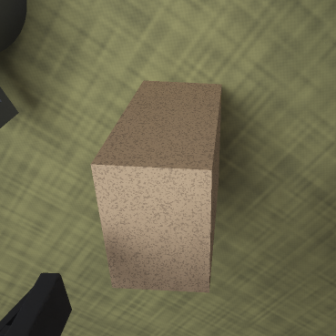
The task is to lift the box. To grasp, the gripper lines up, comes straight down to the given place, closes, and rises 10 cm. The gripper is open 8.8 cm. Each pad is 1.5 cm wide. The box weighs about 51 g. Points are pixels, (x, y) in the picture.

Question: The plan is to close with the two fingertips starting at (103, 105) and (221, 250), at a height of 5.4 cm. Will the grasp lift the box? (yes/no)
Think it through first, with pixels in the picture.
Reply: Way in: clear.
The fingers overlap it by 2.4 cm from their tips.
Width at the pads: 7.5 cm
Once gripped, the pads press on it head-on.
Weight: about 51 g
Center of mass: (172, 175), 0.4 cm horizontally from the middle of where it's gripped
The pads can hold that.
Answer: yes
